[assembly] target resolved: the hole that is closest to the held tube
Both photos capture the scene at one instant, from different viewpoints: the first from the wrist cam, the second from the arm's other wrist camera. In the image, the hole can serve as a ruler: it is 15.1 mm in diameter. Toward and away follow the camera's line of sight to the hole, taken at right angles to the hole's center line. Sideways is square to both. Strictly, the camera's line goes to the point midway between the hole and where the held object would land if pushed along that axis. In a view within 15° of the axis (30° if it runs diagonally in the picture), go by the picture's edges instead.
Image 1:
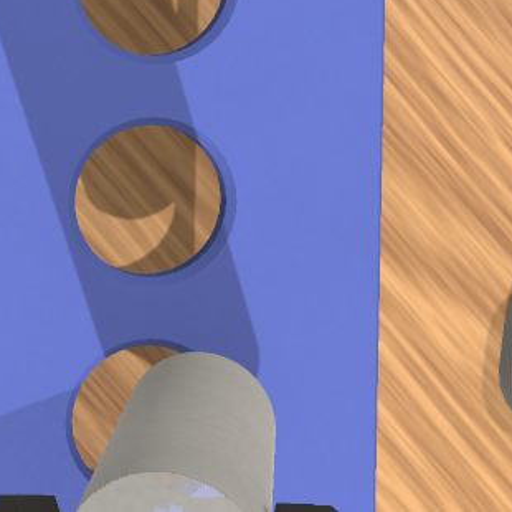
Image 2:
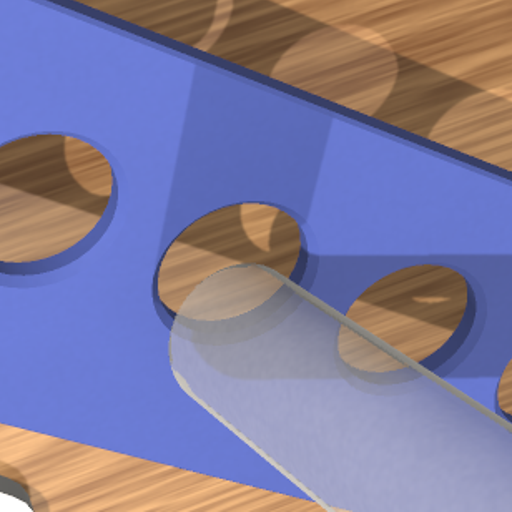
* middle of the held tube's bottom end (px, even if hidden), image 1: [200, 422]
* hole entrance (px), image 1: [149, 422]
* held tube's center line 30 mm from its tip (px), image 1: [181, 497]
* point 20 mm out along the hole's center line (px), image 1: [203, 477]
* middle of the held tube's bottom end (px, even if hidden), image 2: [230, 331]
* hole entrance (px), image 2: [236, 274]
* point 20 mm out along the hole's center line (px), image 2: [312, 412]
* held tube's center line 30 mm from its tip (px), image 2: [413, 466]
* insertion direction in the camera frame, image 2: [-0.29, -0.49, 0.82]
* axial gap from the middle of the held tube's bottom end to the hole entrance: 3.1 mm
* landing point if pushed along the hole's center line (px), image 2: [220, 311]
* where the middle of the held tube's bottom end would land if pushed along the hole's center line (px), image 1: [192, 415]
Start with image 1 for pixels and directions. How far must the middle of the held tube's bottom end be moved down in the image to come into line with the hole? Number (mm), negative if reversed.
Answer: 0.7
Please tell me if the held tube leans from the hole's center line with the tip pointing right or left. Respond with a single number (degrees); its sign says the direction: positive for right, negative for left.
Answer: 18
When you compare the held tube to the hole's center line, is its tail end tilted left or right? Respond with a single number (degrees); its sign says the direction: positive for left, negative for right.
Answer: 18
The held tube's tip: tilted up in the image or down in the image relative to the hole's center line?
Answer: down
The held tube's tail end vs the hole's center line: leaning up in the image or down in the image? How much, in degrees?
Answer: up, 2 degrees
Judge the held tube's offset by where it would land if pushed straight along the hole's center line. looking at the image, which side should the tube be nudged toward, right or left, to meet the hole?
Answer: left
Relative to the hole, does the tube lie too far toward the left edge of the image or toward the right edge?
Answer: It lies too far toward the right edge.
